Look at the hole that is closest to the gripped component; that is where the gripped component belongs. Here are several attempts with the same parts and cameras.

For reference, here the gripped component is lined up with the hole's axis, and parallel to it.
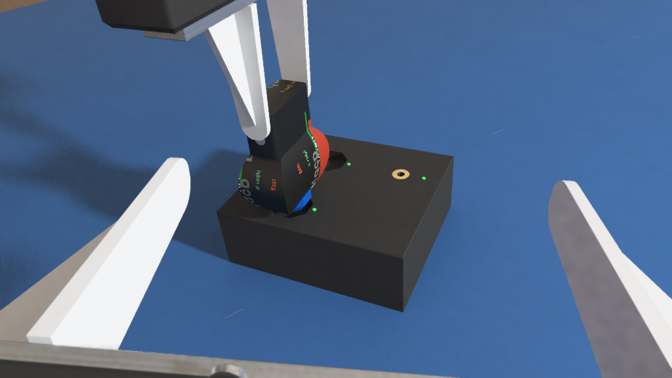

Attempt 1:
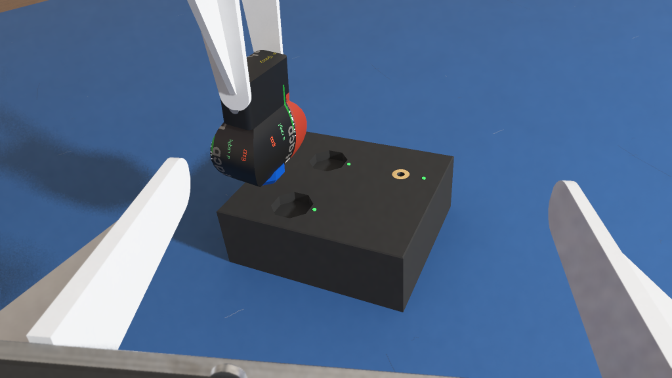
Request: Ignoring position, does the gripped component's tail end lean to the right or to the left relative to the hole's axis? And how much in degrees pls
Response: right, 4°
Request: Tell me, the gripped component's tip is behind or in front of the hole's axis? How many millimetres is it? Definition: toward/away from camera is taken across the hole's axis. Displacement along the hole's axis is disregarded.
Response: behind, 9 mm
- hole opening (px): [292, 204]
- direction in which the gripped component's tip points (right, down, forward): [0.00, 0.79, 0.61]
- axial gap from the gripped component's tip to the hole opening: 15 mm

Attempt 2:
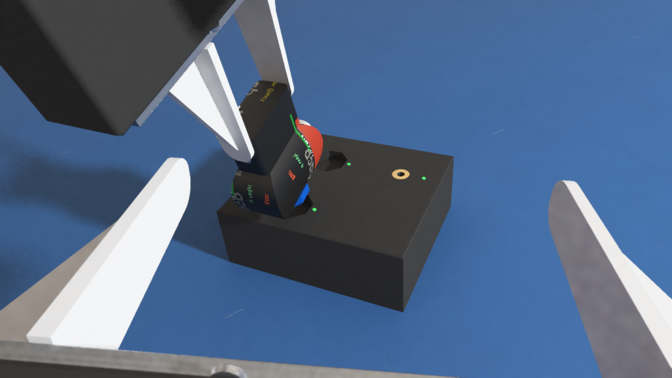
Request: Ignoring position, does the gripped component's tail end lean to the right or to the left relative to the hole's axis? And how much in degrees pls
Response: left, 8°
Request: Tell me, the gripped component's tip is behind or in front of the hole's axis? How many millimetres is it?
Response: in front, 3 mm
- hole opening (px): [292, 204]
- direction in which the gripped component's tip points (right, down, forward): [0.18, 0.62, 0.77]
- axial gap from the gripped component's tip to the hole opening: 8 mm

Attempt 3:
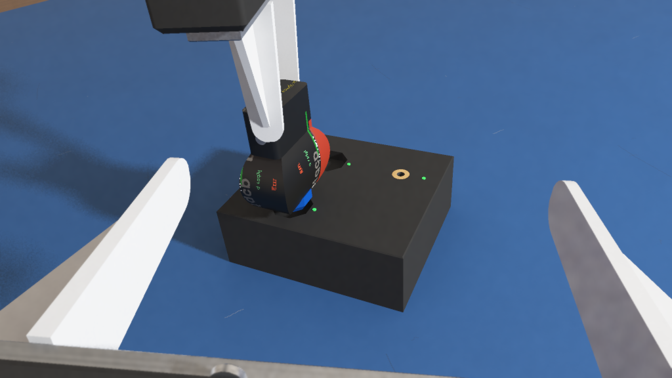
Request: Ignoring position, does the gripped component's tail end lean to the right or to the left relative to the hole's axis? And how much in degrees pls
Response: 0°
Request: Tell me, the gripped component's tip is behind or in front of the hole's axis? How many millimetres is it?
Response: 0 mm
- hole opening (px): [292, 204]
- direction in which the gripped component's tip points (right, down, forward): [0.08, 0.81, 0.59]
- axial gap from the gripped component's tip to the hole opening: 1 mm
